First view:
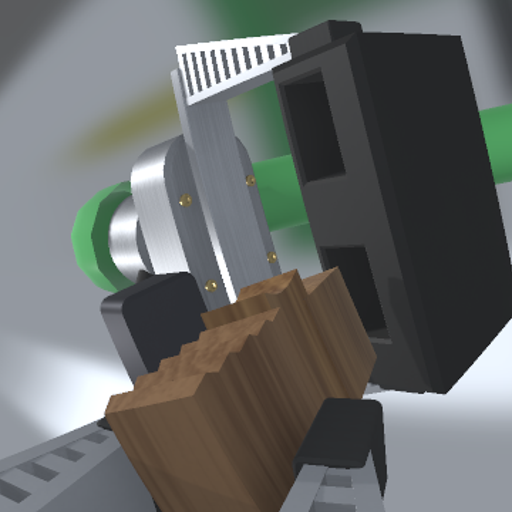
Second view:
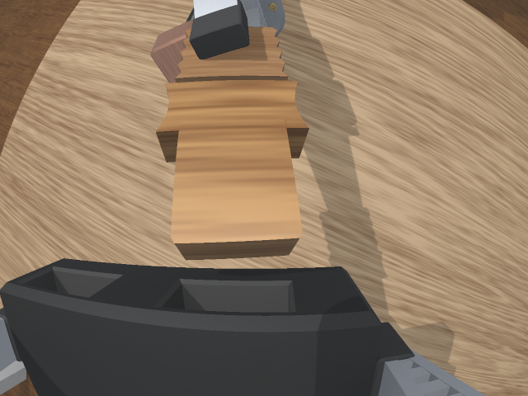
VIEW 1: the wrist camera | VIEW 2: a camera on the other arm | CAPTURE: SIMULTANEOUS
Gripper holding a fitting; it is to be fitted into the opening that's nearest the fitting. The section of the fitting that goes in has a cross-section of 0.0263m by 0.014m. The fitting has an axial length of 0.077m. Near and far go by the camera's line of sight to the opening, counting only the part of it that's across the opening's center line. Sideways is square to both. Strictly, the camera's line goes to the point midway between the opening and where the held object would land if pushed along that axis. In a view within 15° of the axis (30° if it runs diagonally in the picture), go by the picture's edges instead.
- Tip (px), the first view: (334, 319)
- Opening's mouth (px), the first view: (354, 295)
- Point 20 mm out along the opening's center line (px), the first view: (305, 326)
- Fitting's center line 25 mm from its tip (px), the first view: (309, 355)
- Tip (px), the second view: (237, 250)
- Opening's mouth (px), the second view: (228, 294)
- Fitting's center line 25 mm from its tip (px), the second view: (233, 155)
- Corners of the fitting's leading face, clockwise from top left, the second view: (174, 243), (299, 238), (288, 255), (185, 260)
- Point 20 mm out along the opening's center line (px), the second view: (223, 206)
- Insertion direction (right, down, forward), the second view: [0.03, 1.00, 0.08]
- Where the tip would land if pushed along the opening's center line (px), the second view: (239, 293)
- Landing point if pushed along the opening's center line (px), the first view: (358, 303)
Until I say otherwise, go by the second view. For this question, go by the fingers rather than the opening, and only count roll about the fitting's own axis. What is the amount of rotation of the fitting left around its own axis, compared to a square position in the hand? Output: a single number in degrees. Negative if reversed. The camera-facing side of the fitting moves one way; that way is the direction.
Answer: -20
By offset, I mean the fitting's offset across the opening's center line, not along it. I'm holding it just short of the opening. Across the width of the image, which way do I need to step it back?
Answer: To the left.
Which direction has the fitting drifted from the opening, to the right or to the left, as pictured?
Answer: It has drifted to the right.
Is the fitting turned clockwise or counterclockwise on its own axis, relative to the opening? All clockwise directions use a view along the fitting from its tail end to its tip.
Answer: Counterclockwise
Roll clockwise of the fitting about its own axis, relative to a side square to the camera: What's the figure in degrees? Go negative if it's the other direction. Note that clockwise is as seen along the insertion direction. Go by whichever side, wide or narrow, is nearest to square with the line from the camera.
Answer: -1
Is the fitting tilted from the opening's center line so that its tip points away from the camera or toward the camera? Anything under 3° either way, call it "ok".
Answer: Toward
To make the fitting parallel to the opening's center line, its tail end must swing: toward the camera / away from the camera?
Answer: Toward
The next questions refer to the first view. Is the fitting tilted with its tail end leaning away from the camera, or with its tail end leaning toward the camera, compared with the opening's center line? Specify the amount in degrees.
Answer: 30° toward
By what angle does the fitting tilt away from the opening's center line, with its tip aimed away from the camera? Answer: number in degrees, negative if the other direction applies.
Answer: +30
